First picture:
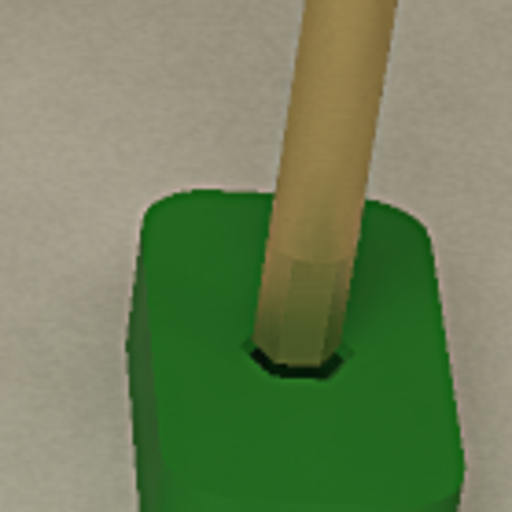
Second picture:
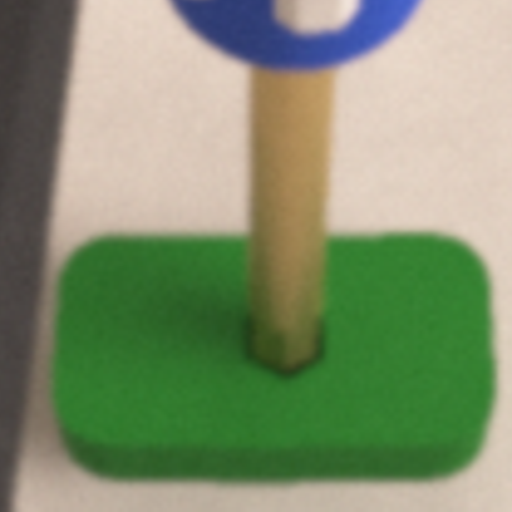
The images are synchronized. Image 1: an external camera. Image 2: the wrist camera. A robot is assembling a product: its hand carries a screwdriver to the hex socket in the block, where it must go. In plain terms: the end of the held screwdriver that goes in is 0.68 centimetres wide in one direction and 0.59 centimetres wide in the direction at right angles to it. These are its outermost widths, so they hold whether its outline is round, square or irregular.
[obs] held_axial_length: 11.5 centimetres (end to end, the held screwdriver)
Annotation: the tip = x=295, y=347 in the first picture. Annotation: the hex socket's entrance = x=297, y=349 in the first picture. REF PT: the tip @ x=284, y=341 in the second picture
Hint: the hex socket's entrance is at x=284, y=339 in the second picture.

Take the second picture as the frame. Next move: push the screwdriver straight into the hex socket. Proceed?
Yes. It's lined up and straight, so slide it straight in.
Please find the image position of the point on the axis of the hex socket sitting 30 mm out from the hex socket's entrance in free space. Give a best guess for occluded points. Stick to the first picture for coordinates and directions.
x=351, y=10
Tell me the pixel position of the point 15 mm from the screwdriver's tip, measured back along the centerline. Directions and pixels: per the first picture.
x=321, y=182
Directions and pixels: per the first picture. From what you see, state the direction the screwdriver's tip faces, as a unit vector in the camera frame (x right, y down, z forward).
[-0.04, 0.73, 0.68]
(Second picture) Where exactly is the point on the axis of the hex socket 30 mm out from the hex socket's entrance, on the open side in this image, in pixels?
x=286, y=207
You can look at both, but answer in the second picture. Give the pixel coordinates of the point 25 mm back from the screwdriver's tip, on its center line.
x=287, y=232
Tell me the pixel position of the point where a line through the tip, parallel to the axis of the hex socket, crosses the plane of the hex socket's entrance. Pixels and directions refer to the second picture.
x=284, y=341
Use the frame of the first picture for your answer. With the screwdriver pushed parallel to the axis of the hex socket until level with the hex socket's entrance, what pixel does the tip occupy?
x=294, y=349
